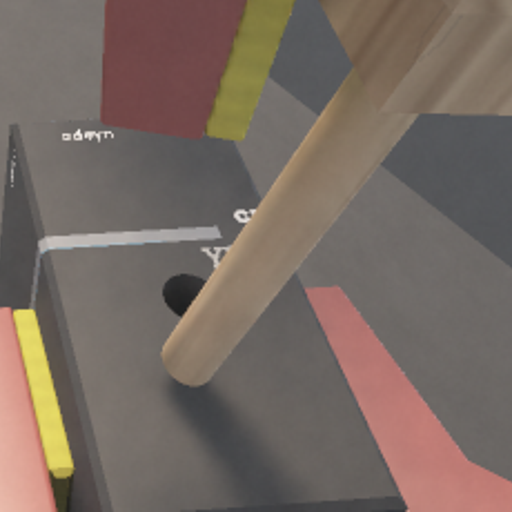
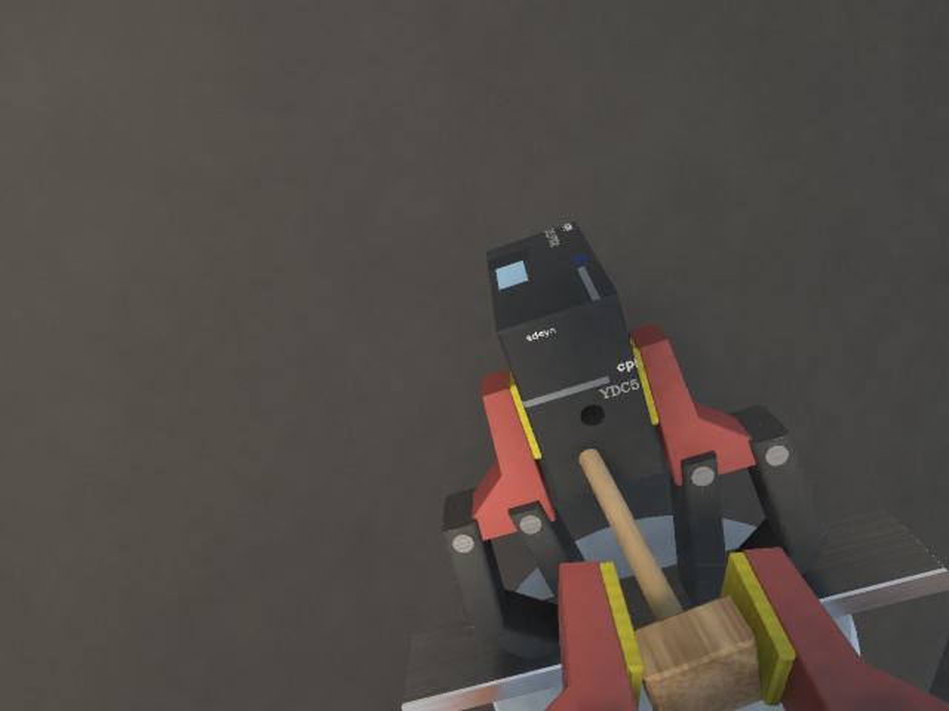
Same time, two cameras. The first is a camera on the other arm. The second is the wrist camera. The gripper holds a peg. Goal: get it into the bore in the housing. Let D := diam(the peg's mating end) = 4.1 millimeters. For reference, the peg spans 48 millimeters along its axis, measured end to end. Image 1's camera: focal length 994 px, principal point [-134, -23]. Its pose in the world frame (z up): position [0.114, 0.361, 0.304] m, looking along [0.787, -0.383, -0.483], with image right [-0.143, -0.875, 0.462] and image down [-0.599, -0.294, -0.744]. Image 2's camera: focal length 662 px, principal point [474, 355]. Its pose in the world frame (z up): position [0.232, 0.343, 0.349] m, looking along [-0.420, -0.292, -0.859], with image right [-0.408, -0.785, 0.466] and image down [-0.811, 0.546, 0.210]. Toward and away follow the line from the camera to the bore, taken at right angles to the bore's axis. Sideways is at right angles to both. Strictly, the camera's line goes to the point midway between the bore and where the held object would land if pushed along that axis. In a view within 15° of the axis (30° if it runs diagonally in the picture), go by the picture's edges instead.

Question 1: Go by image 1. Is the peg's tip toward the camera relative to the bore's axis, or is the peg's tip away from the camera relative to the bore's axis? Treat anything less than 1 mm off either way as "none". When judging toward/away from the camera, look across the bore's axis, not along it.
toward
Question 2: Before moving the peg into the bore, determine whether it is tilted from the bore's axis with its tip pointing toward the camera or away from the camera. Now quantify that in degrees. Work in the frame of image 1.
away, 2.4 deg
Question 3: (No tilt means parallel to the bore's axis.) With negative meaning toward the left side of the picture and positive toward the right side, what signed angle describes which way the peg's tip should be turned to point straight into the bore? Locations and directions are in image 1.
+9.7°
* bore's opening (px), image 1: [190, 297]
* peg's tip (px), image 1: [186, 362]
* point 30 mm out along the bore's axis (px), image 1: [266, 35]
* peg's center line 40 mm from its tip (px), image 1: [440, 16]
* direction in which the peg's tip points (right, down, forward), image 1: [-0.11, 0.71, 0.69]
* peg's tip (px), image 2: [588, 456]
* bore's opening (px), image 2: [592, 415]
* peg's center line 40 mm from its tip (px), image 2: [681, 637]
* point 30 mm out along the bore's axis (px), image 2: [629, 522]
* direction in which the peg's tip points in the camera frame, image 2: [-0.18, -0.51, 0.84]
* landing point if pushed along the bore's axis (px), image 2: [586, 450]
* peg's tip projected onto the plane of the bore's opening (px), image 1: [181, 377]
